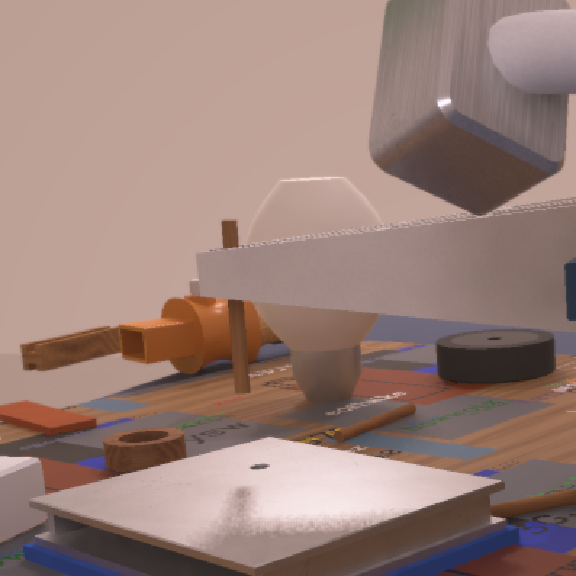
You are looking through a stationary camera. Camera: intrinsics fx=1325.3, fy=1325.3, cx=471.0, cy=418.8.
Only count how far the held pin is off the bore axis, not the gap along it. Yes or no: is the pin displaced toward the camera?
No
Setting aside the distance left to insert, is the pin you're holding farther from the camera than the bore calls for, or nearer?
Farther
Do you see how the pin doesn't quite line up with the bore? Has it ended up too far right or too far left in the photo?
It's ended up too far left.
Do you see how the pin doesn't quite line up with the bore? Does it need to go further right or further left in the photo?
It needs to go further right.
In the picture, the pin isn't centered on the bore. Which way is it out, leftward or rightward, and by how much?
Leftward, 2.6 mm
